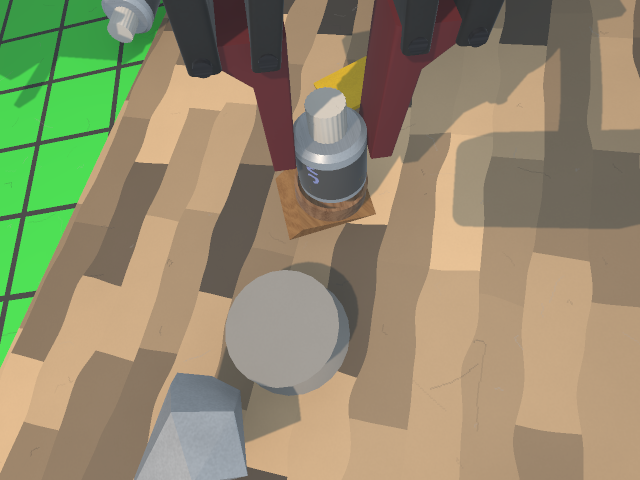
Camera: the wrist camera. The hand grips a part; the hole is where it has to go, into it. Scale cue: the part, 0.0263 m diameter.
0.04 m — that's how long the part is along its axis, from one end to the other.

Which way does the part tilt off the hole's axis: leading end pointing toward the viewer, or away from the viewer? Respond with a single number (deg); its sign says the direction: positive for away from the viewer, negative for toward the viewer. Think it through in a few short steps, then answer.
If it were straight, the part would be seen about 33° from end-on
It's seen about 35° from end-on
Its tail end leans 35 - 33 = 2° away from the viewer, so its leading end points toward the viewer
So: -2
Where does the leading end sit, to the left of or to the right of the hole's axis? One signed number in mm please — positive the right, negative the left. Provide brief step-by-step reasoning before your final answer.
Leading end at (333, 177), hole at (331, 178)
Gap along the axis ≈ 5.5 mm
Pushed straight in, it lands at (332, 184)
Its miss has a component of 2.0 px to the right
Scale that way ≈ 2.44 px/mm
Offset = 2.0 / 2.44 = 0.8 mm
So: +0.8
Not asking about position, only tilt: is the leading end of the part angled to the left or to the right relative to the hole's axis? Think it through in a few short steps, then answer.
Leading end at (333, 177)
30 mm back along its center line: (327, 125)
If it were straight, that would be at (336, 127)
The difference has a component of 9.0 px to the left
At about 3.0 px/mm, that's 9.0 / 3.0 = 3.0 mm
Its tail end leans asin(3.0 / 30) = 6° that way, so its leading end points to the right
So: right
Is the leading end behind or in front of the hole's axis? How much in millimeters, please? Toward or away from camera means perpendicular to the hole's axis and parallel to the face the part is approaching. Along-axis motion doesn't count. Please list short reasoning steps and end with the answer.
Leading end at (333, 177), hole at (331, 178)
Gap along the axis ≈ 5.5 mm
Pushed straight in, it lands at (332, 184)
Its miss has a component of 5.7 px toward the viewer
Scale that way ≈ 2.08 px/mm
Offset = 5.7 / 2.08 = 2.7 mm
So: 2.7 mm in front
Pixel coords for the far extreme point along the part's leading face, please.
(334, 154)
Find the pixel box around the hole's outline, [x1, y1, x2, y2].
[297, 151, 364, 208]
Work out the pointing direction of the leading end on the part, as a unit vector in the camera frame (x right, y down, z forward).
[0.09, 0.45, 0.89]
